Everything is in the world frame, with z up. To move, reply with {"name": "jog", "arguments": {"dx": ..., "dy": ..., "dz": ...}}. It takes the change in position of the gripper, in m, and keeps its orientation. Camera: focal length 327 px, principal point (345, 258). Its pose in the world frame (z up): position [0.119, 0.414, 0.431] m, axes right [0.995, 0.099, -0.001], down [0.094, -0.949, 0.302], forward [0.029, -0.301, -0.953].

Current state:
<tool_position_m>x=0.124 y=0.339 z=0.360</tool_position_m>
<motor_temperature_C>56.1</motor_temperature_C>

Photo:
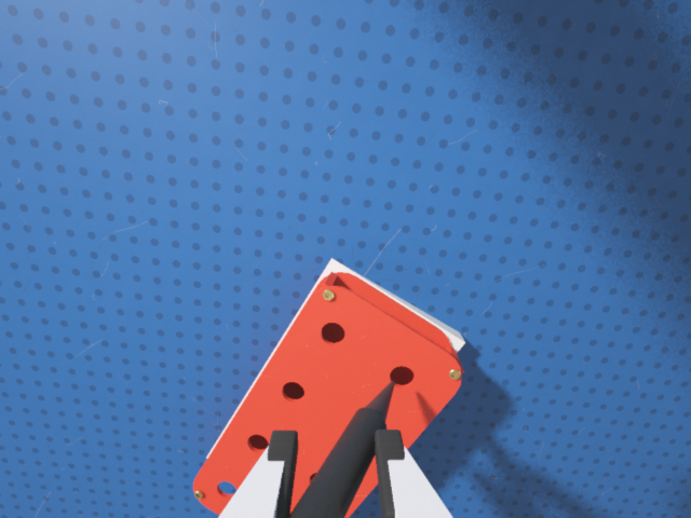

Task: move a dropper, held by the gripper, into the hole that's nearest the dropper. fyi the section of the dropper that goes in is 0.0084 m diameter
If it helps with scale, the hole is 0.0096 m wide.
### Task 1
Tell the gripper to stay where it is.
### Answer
{"name": "jog", "arguments": {"dx": 0.000, "dy": 0.000, "dz": 0.000}}
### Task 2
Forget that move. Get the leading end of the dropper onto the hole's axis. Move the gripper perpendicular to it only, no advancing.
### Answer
{"name": "jog", "arguments": {"dx": 0.004, "dy": -0.004, "dz": 0.001}}
